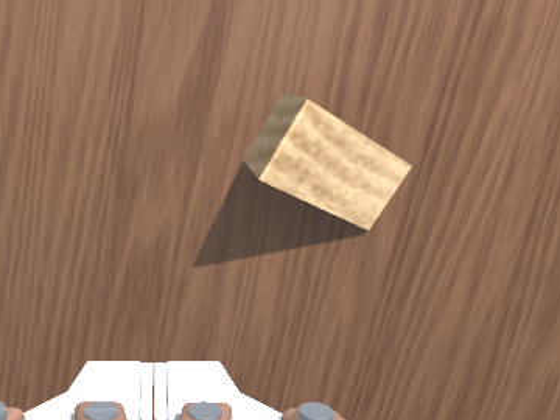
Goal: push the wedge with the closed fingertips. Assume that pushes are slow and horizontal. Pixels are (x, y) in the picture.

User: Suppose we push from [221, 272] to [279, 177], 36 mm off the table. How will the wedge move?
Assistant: It slides, and turns clockwise by about 10° (seen from above).

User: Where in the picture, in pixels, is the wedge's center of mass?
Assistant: [316, 157]

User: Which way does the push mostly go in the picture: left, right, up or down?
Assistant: up
